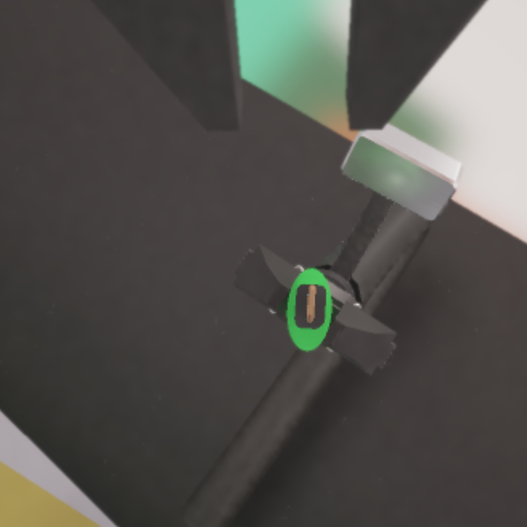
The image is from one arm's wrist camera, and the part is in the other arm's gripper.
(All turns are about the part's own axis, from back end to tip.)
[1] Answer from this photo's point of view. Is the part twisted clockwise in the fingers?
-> no

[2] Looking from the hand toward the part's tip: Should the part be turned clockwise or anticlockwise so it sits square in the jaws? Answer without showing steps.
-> anticlockwise

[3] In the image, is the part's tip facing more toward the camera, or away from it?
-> toward
